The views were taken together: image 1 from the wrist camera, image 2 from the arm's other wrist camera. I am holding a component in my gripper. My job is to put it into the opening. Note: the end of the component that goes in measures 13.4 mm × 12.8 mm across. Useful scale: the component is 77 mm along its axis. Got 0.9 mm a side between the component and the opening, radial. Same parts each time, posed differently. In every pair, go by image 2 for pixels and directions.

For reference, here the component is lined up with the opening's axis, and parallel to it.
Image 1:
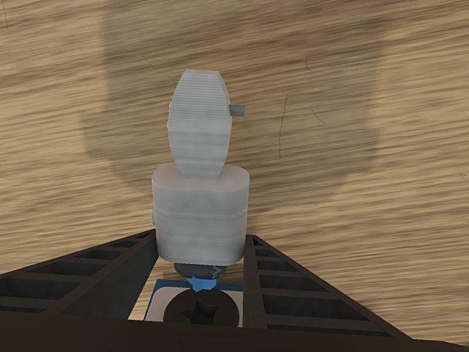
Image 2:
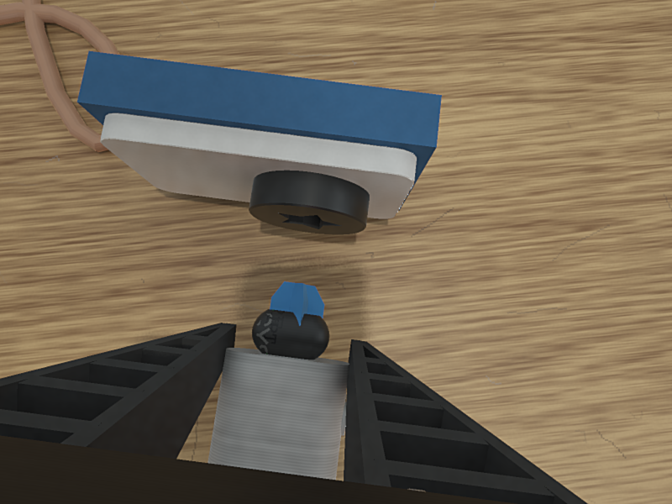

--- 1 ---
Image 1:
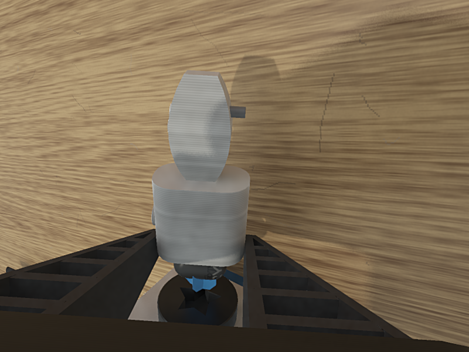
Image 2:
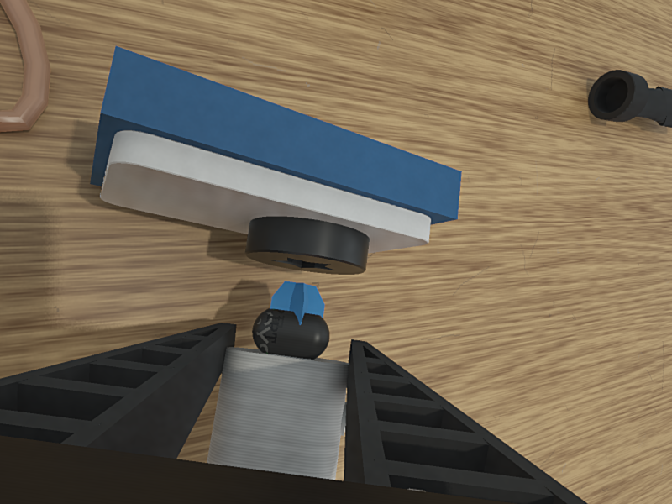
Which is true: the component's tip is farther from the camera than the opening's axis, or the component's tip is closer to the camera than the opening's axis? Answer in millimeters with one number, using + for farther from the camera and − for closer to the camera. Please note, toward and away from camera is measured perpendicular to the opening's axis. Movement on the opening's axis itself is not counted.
2
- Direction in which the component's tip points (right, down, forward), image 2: [0.13, -0.98, 0.17]

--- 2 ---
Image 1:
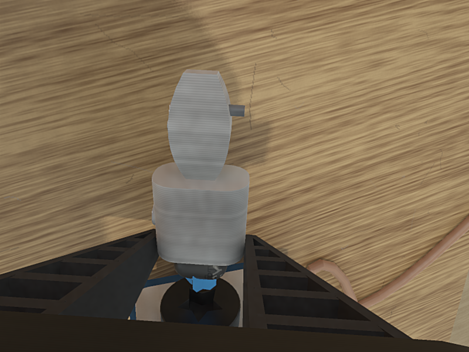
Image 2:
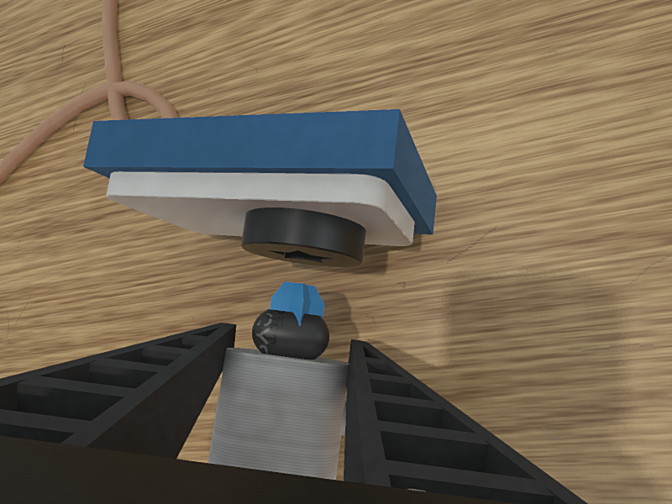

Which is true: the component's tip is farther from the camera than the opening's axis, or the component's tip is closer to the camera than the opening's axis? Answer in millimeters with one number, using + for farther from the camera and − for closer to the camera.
2
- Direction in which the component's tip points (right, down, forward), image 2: [0.13, -0.98, 0.16]

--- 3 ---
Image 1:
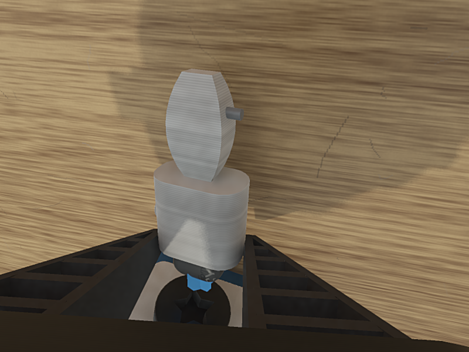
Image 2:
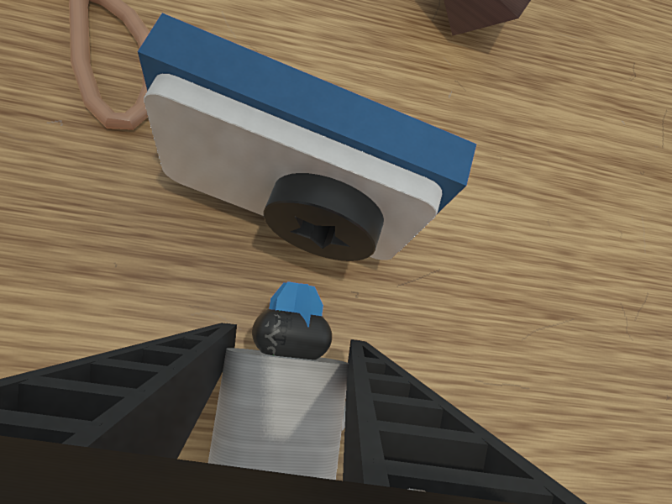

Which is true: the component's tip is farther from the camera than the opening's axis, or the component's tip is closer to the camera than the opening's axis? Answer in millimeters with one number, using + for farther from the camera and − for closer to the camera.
3
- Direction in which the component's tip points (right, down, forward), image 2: [0.13, -0.98, 0.16]

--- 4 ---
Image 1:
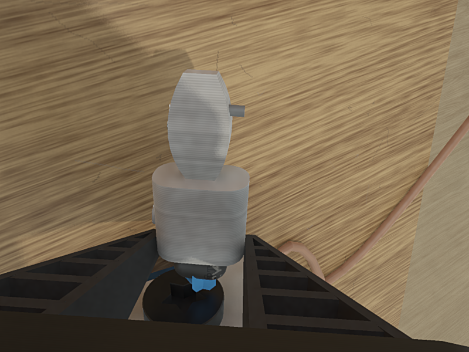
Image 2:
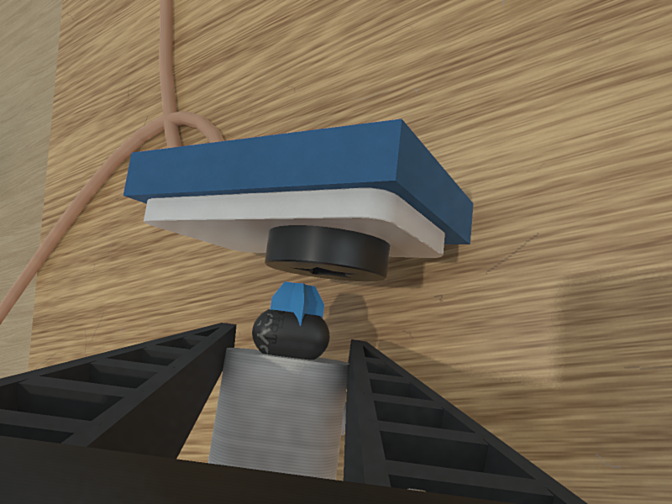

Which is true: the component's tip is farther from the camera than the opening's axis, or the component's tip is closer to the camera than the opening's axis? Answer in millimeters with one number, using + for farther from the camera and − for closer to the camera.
3
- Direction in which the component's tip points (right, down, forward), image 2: [0.13, -0.98, 0.16]
